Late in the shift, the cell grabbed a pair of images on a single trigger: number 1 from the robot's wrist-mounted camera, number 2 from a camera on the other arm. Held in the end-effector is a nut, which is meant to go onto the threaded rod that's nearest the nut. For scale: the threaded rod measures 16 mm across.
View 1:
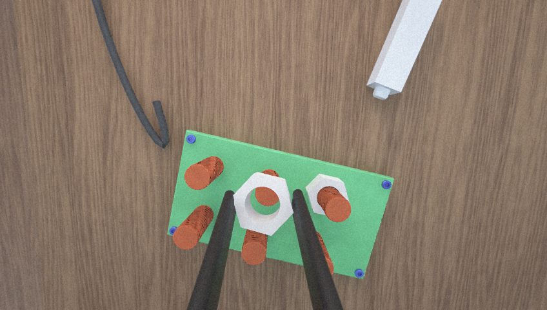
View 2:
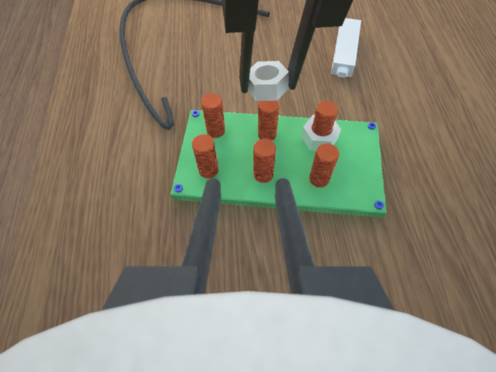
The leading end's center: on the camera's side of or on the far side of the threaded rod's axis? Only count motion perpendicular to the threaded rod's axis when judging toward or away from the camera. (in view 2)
far side
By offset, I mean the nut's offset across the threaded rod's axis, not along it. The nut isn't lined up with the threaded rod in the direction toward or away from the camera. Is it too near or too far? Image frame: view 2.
Too far
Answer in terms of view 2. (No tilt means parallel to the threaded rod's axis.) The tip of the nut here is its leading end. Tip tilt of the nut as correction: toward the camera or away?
As correction, the tip should be tilted 8° away from the camera.
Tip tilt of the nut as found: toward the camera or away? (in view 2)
As found, the tip is tilted 8° toward the camera.
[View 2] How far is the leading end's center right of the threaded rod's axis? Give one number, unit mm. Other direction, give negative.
-1
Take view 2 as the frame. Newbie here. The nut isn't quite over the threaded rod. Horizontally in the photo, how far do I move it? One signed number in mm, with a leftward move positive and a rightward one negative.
-1 mm
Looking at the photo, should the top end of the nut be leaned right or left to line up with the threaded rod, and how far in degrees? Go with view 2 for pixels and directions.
Right, 6°
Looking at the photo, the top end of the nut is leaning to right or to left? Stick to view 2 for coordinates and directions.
left
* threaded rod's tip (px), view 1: (267, 193)
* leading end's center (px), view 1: (265, 199)
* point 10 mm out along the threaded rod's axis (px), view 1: (267, 199)
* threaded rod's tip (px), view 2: (268, 104)
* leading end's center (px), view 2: (268, 89)
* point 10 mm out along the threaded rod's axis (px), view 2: (269, 94)
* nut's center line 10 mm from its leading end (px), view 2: (267, 77)
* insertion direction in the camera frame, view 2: [0.02, 0.49, 0.87]
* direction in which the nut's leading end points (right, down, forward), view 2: [0.11, 0.60, 0.79]
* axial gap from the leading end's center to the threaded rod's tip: 14 mm
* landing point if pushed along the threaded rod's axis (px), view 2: (267, 102)
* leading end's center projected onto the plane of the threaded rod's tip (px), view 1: (266, 191)
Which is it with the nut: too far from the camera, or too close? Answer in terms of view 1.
Too close to the camera, 2 mm.
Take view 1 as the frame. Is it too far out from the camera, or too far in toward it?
Too far in toward the camera, 2 mm.
